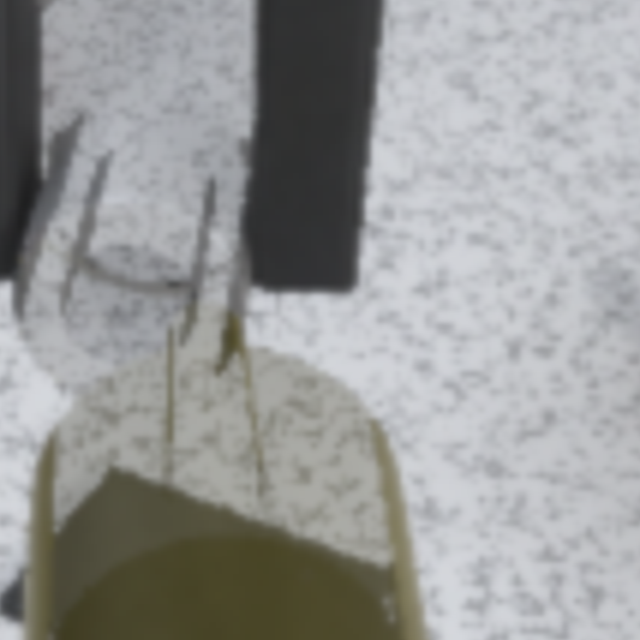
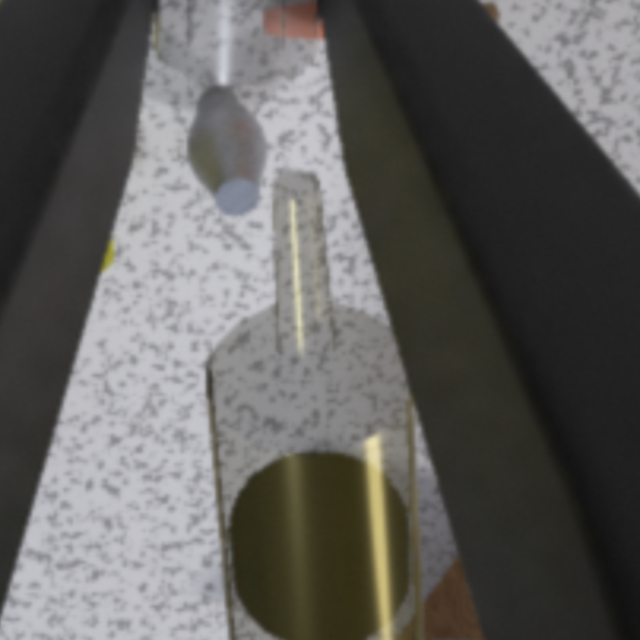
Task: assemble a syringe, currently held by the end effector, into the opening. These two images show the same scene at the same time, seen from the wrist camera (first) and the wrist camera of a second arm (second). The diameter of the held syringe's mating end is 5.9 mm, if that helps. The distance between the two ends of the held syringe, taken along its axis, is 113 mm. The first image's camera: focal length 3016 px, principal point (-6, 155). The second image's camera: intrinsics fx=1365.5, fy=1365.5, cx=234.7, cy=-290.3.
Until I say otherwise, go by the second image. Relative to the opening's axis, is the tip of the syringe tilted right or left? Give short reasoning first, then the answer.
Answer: Tip at (295, 184)
50 mm back along its center line: (322, 586)
If it were straight, that would be at (278, 590)
The difference has a component of 44.6 px right
At about 9.3 px/mm, that's 44.6 / 9.3 = 4.8 mm
Its back end leans asin(4.8 / 50) = 6° that way, so its tip points left
Answer: left
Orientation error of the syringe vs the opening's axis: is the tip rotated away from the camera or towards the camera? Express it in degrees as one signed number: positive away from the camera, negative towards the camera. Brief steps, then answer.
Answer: Tip at (295, 184)
50 mm back along its center line: (322, 586)
If it were straight, that would be at (278, 590)
The difference has a component of 4.8 px away from the camera
At about 8.18 px/mm, that's 4.8 / 8.18 = 0.6 mm
Its back end leans asin(0.6 / 50) = 1° that way, so its tip points towards the camera
Answer: -1
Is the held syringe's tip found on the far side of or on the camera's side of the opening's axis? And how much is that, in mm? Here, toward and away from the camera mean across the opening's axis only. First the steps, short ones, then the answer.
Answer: The second image: tip at (295, 184), opening at (236, 45)
The first image: tip at (206, 334), opening at (128, 305)
Let g be the gap along the axis, d the offset away from the second image's camera, and s the offset to the right in the second image
s ≈ 6.4 mm
In the second image it looks 13.0 mm out along the axis: 0.87 g - 0.48 d + 0.01 s = 13.0
In the first image it looks 0.7 mm out along the axis: 0.44 g + 0.87 d - 0.22 s = 0.7
Solving: g = 12.7 mm, d = -4.0 mm
Answer: camera's side, 4.0 mm
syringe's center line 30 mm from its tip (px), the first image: (220, 581)
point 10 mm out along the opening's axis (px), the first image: (113, 371)
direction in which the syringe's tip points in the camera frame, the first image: [0.04, -0.39, 0.92]
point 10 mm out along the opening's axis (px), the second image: (233, 135)
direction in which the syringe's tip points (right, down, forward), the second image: [-0.07, -0.96, -0.27]
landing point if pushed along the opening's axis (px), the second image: (300, 68)
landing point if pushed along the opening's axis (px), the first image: (219, 252)
